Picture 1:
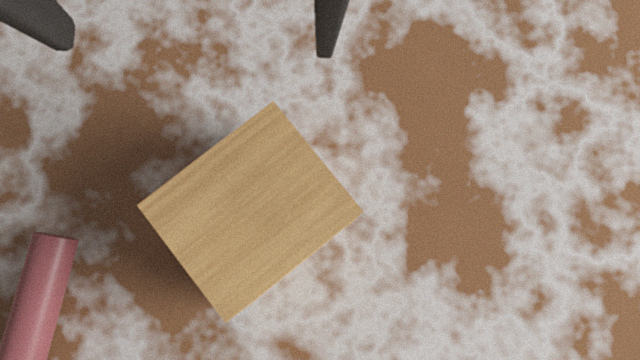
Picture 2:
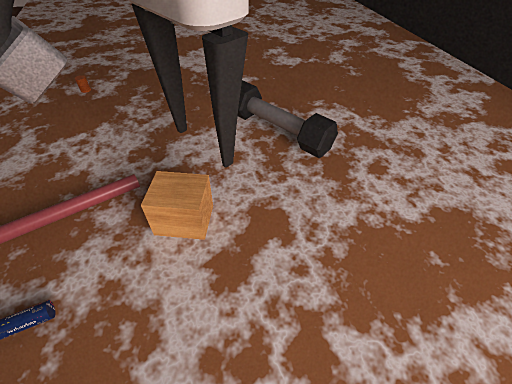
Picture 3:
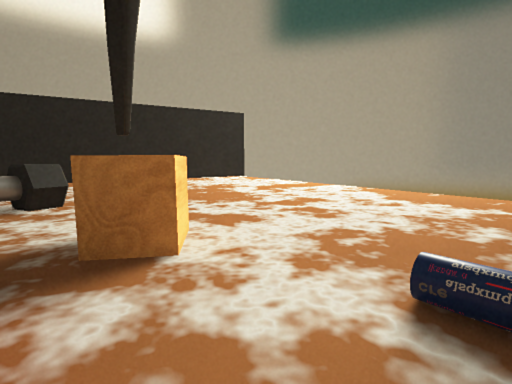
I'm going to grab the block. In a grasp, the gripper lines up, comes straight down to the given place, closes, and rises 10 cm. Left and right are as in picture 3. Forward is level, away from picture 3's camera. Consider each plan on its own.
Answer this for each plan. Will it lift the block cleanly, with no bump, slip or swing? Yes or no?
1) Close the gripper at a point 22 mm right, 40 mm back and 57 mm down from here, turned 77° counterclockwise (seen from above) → No
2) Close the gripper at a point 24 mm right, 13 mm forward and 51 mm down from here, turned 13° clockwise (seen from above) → No
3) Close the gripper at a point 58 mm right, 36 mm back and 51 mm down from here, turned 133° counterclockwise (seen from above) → Yes
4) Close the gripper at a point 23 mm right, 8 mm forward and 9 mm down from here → No
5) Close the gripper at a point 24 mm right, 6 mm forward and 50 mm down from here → No
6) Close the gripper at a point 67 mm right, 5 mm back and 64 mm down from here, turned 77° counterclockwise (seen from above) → No
